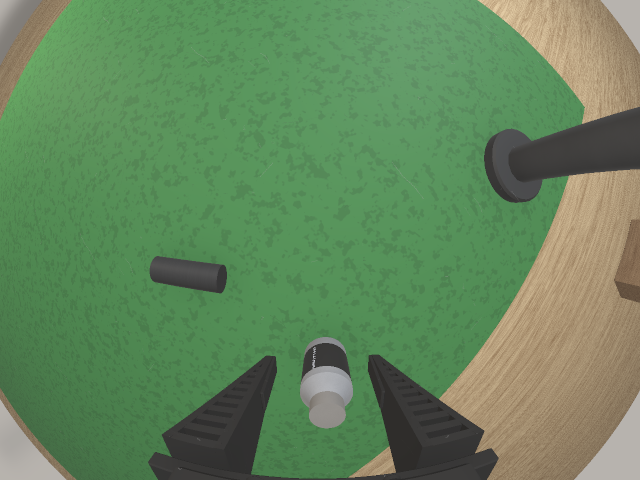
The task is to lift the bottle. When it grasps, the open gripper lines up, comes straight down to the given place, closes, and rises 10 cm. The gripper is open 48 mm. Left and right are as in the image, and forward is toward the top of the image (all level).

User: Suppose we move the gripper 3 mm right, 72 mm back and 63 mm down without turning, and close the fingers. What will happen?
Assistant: It's held firmly, and lifts cleanly.
